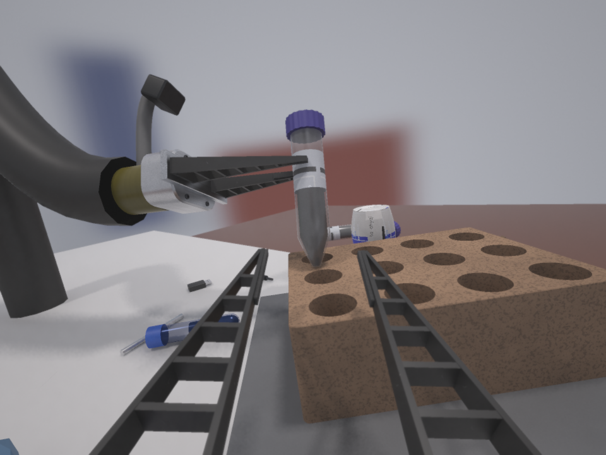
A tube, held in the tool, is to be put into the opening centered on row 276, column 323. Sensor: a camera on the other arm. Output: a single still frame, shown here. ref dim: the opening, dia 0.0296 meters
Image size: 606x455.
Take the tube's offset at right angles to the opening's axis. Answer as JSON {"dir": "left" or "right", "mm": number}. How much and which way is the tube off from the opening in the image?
{"dir": "left", "mm": 4}

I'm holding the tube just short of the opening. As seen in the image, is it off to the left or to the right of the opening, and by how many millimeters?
To the left, 4 mm

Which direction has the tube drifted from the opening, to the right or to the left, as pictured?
It has drifted to the left.

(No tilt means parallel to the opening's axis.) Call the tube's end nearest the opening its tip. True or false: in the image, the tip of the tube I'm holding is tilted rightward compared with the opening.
False

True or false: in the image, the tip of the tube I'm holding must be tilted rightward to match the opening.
True

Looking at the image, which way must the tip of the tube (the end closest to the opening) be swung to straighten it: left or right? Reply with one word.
right

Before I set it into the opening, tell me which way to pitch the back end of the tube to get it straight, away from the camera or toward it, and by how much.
Toward the camera by 19°

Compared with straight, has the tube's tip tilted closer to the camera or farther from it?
Closer to the camera.

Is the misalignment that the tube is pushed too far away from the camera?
Yes

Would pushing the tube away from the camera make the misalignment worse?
Yes

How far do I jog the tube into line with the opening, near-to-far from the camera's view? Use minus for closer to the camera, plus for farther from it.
-20 mm
